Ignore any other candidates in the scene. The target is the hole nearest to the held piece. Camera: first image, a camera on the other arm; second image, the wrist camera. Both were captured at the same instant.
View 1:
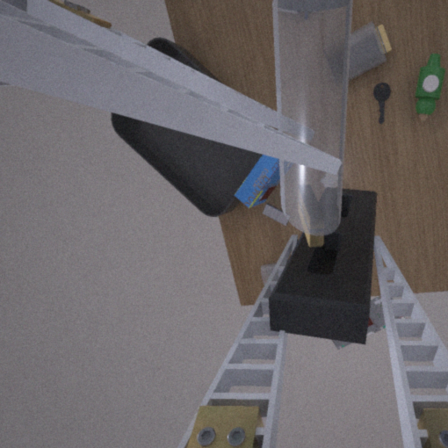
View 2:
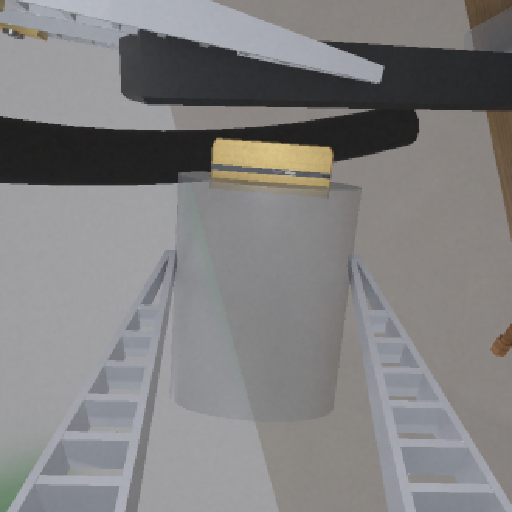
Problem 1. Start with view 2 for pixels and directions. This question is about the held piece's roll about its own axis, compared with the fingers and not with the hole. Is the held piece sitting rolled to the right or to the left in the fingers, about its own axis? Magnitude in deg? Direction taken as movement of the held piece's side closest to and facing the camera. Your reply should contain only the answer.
Left, 1°

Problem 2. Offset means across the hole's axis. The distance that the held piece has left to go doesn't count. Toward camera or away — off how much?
6.8 mm toward the camera.

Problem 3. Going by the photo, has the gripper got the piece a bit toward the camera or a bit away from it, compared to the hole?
A bit toward the camera, 6.8 mm.

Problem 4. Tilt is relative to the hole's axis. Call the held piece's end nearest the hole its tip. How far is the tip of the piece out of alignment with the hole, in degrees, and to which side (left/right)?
3 degrees, right

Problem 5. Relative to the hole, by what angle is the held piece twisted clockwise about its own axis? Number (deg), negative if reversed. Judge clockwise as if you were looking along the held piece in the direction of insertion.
-21

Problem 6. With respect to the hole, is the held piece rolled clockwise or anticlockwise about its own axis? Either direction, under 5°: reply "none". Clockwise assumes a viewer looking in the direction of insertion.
Anticlockwise

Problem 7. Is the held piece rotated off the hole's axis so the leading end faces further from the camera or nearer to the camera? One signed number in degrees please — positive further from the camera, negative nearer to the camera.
1

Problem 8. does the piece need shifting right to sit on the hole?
no

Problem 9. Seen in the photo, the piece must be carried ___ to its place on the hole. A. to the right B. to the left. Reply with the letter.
B
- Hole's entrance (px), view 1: x=326, y=249
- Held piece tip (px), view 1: x=309, y=227
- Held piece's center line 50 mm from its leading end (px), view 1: x=310, y=99
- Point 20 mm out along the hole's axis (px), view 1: x=328, y=206
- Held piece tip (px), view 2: x=273, y=142
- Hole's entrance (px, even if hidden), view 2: x=263, y=104
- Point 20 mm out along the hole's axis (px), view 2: x=261, y=178
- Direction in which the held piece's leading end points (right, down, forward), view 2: [0.08, -0.96, -0.28]
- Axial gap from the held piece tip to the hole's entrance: 9.4 mm
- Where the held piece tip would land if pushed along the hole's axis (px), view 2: x=274, y=106
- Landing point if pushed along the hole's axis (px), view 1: x=309, y=247

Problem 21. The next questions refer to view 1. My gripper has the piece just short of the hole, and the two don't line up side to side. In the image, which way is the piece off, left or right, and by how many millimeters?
Left, 7.3 mm

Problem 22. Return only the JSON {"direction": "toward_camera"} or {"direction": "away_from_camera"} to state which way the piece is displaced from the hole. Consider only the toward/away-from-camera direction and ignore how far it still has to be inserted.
{"direction": "away_from_camera"}

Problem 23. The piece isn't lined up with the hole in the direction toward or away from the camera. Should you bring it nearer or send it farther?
Nearer
